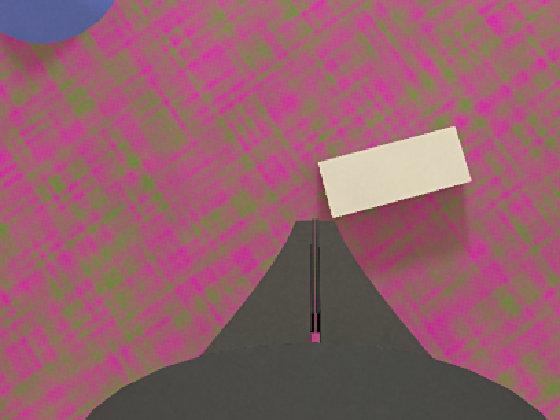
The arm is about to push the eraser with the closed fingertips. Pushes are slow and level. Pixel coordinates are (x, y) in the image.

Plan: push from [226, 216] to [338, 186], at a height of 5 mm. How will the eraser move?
It slides along with almost no turn.
